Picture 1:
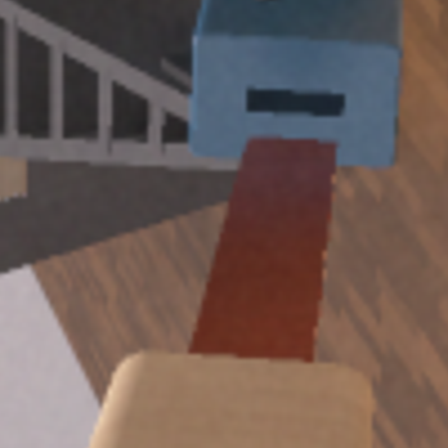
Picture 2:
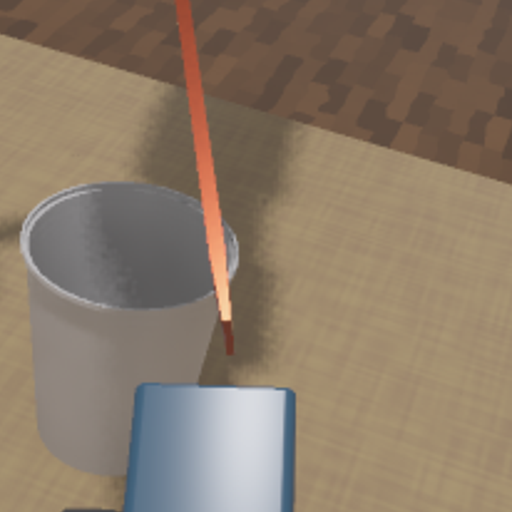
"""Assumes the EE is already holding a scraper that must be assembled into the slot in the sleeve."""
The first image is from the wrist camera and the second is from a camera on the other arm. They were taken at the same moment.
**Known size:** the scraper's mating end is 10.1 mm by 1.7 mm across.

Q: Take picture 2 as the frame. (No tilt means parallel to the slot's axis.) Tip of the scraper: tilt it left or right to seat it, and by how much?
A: Left by 10.5°
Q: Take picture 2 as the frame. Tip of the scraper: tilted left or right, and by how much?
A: Right by 10.5°
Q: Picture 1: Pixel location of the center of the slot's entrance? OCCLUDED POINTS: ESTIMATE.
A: [294, 102]
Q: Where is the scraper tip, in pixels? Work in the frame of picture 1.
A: [293, 142]
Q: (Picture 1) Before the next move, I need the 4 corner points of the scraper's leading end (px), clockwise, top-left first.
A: [249, 135], [337, 141], [336, 148], [249, 143]
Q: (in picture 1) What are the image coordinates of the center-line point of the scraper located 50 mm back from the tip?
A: [264, 292]
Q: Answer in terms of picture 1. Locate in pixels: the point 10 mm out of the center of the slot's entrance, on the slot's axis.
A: [290, 140]
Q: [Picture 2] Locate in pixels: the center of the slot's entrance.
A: [221, 425]
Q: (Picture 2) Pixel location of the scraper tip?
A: [228, 338]
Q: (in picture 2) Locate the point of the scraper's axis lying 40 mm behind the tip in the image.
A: [188, 43]
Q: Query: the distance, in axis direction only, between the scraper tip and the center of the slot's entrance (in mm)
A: 9.9 mm
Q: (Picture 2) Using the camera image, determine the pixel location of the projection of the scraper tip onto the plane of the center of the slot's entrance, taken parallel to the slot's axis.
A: [223, 426]
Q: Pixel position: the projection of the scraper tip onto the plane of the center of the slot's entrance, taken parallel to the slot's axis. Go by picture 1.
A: [298, 104]
